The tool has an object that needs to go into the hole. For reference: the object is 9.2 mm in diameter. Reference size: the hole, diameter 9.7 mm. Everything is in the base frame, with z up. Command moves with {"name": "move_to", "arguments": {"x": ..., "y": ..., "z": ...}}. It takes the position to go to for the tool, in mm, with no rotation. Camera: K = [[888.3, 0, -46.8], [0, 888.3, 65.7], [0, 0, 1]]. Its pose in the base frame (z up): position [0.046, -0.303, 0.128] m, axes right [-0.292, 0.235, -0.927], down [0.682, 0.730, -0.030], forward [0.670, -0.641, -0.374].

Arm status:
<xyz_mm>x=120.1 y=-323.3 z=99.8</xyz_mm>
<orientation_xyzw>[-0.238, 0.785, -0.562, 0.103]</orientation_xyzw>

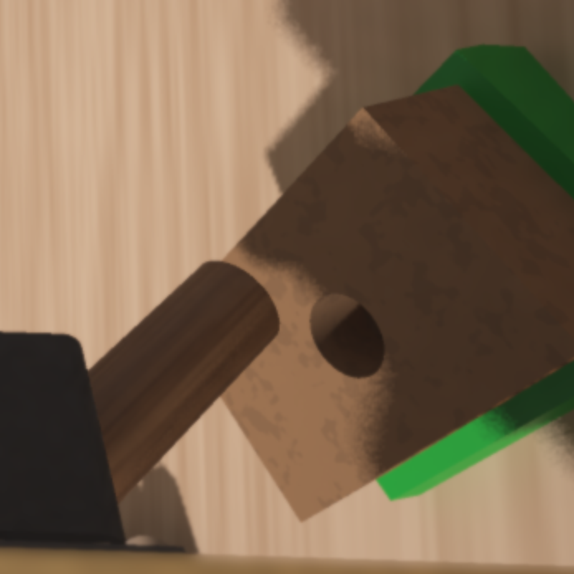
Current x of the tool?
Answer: 120.1 mm
